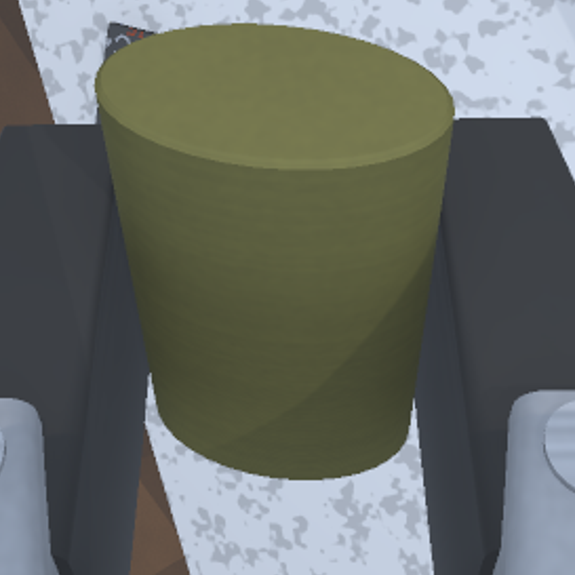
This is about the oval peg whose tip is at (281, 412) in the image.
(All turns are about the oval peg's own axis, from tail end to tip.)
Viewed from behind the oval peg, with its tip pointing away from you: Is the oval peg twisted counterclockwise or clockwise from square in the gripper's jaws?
Clockwise
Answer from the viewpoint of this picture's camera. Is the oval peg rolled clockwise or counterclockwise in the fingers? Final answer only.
Clockwise
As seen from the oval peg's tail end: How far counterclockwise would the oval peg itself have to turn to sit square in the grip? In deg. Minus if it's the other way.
+9
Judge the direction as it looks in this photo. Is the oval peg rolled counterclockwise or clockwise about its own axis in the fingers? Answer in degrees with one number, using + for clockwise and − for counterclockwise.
+9
